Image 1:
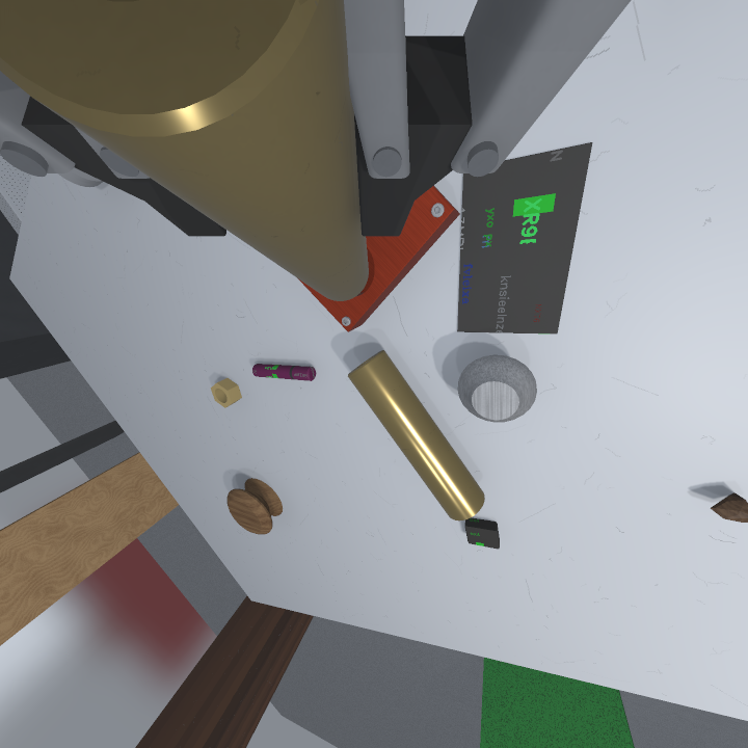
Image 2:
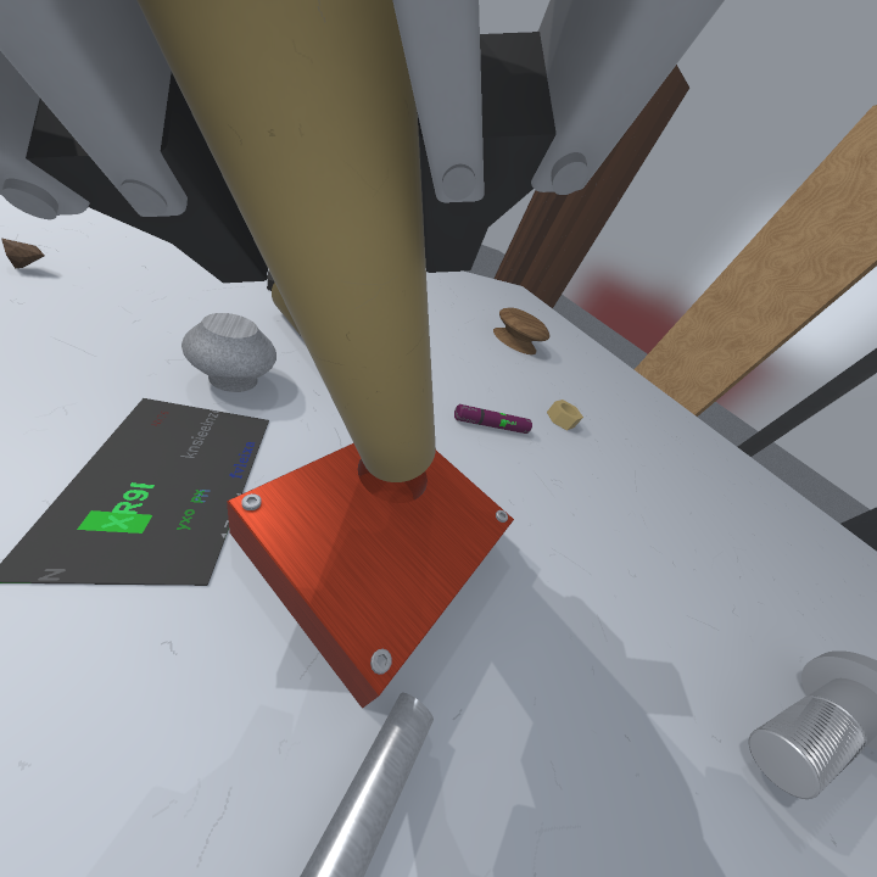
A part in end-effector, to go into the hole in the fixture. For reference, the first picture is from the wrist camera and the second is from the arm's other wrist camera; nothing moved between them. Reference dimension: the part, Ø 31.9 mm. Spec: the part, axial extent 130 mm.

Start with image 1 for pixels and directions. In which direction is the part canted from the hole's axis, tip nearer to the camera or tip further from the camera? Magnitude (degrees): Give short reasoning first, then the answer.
Tip at [339, 271]
50 mm back along its center line: [322, 241]
If it were straight, that would be at [275, 279]
The difference has a component of 43.8 px nearer to the camera
At about 2.12 px/mm, that's 43.8 / 2.12 = 20.7 mm
Its tail end leans asin(20.7 / 50) = 24° that way, so its tip points further from the camera
So: Further, 24 degrees

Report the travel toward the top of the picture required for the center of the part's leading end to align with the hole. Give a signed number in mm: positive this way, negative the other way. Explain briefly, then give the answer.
Tip at [339, 271], hole at [349, 268]
Gap along the axis ≈ 15.8 mm
Pushed straight in, it lands at [352, 269]
Its miss has a component of 1.3 px toward the bottom of the picture
Scale that way ≈ 1.8 px/mm
Offset = 1.3 / 1.8 = 0.7 mm
So: 0.7

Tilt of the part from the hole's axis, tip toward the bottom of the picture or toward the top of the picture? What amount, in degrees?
Down, 13 degrees

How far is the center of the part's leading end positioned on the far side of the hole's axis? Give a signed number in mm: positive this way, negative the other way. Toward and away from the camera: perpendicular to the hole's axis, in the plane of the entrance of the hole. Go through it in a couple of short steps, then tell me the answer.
Image 1: tip at [339, 271], hole at [349, 268]
Image 2: tip at [398, 448], hole at [393, 472]
Let g be the gap along the axis, d the offset away from image 1's camera, and s the offset downward in image 1
s ≈ 0.7 mm
In image 1 it looks 5.5 mm out along the axis: 0.47 g + 0.88 d = 5.5
In image 2 it looks 10.5 mm out along the axis: 0.67 g + 0.28 d + 0.68 s = 10.5
Solving: g = 15.9 mm, d = -2.2 mm
So: -2.2
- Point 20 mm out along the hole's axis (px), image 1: [331, 270]
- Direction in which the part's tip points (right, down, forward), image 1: [0.00, -0.16, 0.99]
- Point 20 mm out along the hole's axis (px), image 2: [406, 443]
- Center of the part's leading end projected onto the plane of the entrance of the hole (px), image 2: [388, 471]

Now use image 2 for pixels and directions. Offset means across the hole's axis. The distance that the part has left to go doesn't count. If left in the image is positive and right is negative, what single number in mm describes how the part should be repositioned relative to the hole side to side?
-2.4 mm

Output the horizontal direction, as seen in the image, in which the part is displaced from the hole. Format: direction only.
left
